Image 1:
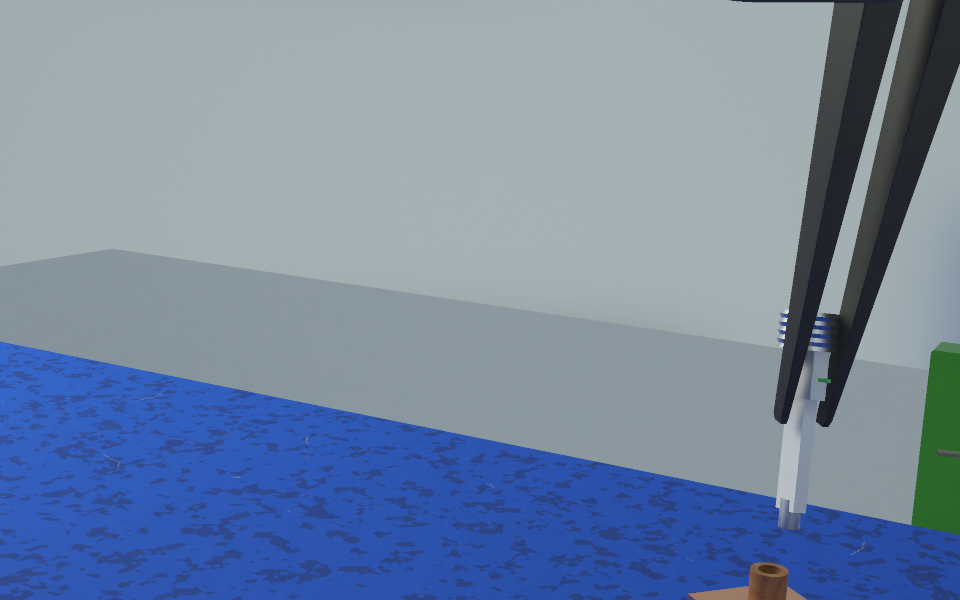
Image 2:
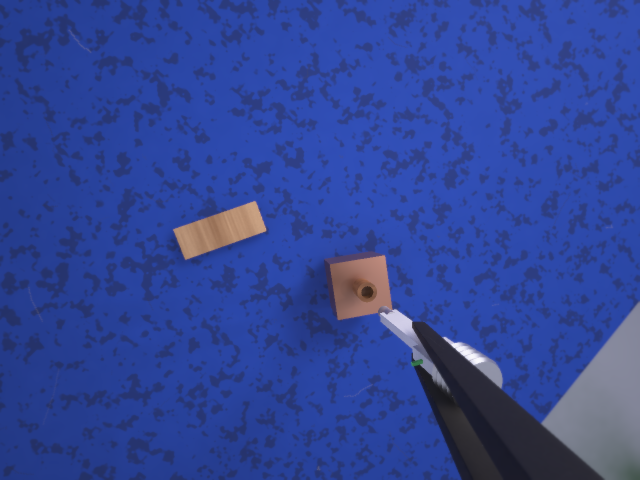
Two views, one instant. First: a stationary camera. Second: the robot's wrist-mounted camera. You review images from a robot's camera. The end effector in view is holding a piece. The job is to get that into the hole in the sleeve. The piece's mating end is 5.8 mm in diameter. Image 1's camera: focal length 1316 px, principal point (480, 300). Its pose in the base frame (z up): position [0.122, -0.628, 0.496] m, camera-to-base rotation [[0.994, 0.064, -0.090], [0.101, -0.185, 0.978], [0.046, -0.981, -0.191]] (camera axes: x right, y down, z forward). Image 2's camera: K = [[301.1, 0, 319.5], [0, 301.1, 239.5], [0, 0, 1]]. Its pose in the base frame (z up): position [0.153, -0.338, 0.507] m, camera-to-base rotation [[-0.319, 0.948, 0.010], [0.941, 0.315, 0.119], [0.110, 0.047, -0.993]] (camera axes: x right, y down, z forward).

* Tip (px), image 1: (788, 528)
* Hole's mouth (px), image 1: (769, 569)
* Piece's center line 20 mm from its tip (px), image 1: (796, 454)
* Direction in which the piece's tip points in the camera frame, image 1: [-0.10, 0.99, 0.01]
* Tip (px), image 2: (383, 311)
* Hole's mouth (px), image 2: (367, 292)
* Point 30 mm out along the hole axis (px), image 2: (387, 308)
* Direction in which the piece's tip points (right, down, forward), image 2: [-0.27, -0.14, 0.95]
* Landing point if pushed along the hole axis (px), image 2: (377, 306)
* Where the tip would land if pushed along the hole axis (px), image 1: (785, 560)

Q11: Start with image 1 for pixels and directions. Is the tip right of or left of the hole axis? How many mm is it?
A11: 4 mm right

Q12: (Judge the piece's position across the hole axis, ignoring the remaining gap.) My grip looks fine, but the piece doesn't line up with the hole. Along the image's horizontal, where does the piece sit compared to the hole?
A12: To the right of it.

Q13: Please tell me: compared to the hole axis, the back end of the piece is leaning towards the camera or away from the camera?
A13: Away

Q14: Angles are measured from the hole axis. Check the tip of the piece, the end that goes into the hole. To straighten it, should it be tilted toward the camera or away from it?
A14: Away from it

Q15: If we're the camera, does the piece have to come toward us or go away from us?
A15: toward us

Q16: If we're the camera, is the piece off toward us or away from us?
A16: away from us
